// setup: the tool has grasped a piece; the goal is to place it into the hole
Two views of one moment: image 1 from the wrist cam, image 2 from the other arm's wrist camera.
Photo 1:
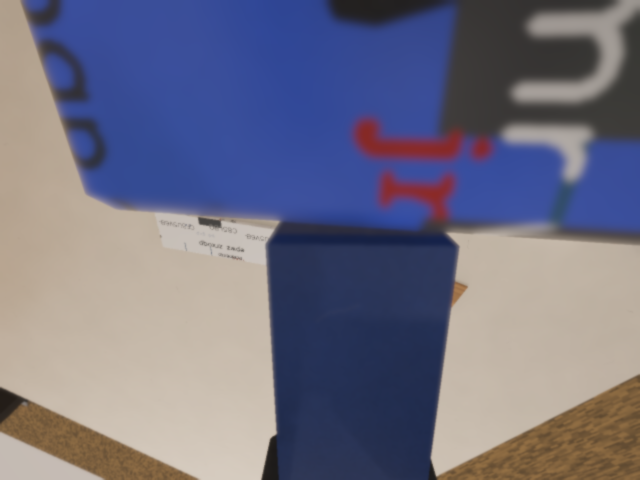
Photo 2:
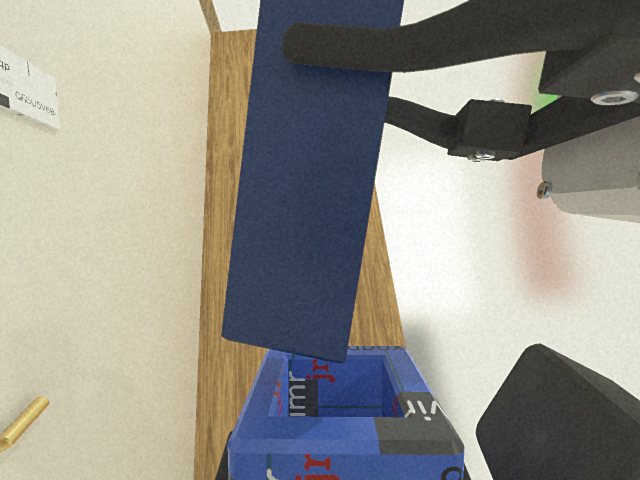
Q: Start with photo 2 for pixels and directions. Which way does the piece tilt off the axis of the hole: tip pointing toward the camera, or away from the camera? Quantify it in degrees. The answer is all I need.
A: away, 2°
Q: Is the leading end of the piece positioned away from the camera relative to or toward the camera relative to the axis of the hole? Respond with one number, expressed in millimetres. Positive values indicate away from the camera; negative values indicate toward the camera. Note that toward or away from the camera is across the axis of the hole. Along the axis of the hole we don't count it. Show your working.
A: Photo 2: tip at [295, 330], hole at [336, 380]
Photo 1: tip at [355, 214], hole at [365, 160]
Let g be the gap along the axis, d the offset away from photo 2's camera, and s the offset to the right in photo 2
s ≈ -10.5 mm
In photo 2 it looks 11.3 mm out along the axis: 0.88 g + 0.47 d + 0.03 s = 11.3
In photo 1 it looks -1.1 mm across the axis (right is positive): -1.0 d - 0.07 s = -1.1
Solving: g = 12.2 mm, d = 1.8 mm
Answer: 1.8
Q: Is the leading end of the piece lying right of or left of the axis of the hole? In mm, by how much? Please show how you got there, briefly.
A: Tip at [295, 330], hole at [336, 380]
Gap along the axis ≈ 12.2 mm
Pushed straight in, it lands at [295, 377]
Its miss has a component of 41.3 px left
Scale that way ≈ 3.93 px/mm
Offset = 41.3 / 3.93 = 10.5 mm
Answer: left, 10.5 mm
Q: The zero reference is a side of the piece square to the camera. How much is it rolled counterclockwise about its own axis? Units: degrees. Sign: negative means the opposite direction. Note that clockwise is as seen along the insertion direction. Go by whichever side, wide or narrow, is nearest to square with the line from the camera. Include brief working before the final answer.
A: Across its tip, its midline runs from [248, 321] to [343, 340]
Square to the camera, that would run from [245, 324] to [343, 337]
So it's rolled about 10° clockwise
Answer: -10
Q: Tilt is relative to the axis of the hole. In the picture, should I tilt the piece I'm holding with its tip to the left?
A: No
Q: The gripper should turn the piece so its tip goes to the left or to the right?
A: So the tip goes to the right.
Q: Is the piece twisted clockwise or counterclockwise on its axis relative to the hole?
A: clockwise
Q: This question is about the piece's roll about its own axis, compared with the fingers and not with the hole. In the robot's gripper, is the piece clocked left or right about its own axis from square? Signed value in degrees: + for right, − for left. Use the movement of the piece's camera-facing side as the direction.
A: 0
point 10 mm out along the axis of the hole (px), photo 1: [361, 227]
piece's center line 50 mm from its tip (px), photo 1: [349, 428]
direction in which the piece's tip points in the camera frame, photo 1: [0.00, -0.95, -0.31]
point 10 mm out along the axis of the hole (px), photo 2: [336, 341]
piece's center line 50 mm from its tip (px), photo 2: [323, 130]
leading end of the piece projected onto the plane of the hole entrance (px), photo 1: [359, 145]
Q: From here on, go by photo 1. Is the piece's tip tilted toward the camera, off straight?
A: No.
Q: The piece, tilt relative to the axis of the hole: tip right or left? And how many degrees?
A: left, 1°
